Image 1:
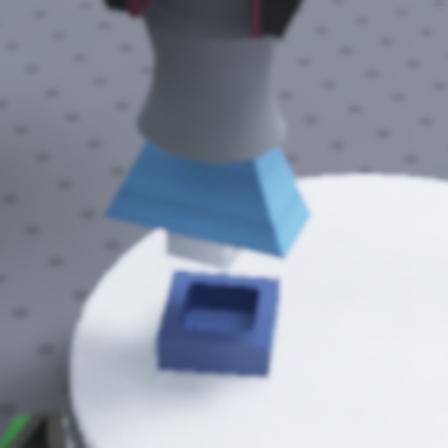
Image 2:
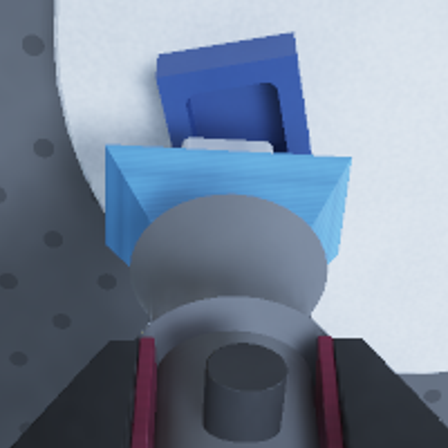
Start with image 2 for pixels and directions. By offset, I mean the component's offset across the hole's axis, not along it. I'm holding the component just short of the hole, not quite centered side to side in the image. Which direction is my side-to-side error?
Leftward.

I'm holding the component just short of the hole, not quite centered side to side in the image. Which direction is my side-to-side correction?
Rightward.

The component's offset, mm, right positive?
-1.6 mm

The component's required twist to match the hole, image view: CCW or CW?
CCW
